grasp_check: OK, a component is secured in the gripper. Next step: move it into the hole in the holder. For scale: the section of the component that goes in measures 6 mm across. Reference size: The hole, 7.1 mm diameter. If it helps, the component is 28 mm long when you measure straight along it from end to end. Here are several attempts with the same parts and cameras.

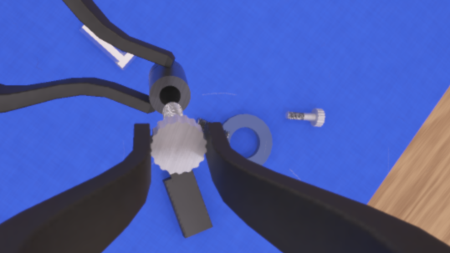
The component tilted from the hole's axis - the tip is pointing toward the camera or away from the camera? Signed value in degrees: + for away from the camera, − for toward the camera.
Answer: 0
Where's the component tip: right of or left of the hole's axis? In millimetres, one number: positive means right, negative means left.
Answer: 0
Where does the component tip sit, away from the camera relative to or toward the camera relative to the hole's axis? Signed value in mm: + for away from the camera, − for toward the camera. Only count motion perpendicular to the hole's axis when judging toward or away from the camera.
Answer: 0
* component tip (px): (172, 111)
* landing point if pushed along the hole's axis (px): (169, 97)
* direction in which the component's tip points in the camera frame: [-0.03, -0.36, 0.93]

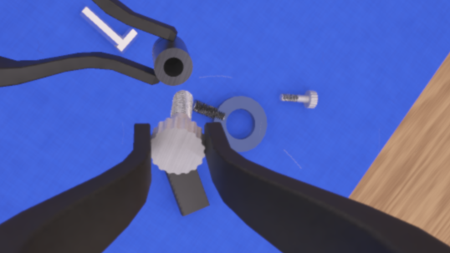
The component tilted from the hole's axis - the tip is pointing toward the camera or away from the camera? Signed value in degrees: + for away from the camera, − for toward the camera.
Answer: -8
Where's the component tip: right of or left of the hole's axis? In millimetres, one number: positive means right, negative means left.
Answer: 0
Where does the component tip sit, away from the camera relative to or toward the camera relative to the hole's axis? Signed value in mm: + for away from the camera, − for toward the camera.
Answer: +2
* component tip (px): (183, 98)
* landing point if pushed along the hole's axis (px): (175, 72)
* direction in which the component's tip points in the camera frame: [0.10, -0.52, 0.85]

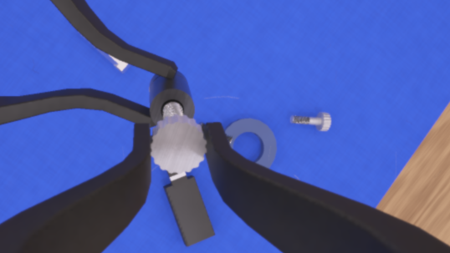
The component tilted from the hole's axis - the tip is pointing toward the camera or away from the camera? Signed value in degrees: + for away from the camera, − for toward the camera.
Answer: 0
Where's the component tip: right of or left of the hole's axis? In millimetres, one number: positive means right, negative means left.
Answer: 0
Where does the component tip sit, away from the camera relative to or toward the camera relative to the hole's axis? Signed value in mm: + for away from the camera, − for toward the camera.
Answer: 0
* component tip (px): (172, 110)
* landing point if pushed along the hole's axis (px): (172, 110)
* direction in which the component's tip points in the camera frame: [-0.03, -0.36, 0.93]

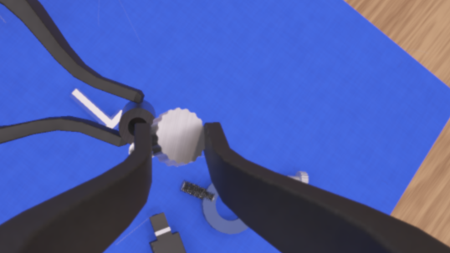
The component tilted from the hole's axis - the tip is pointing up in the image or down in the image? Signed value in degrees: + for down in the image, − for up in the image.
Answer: +20
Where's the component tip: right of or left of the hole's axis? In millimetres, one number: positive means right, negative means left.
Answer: 0
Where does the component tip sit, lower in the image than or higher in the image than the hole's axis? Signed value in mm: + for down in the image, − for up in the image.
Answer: +2
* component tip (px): (137, 151)
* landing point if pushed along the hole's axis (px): (138, 132)
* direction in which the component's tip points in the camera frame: [-0.44, 0.18, 0.88]
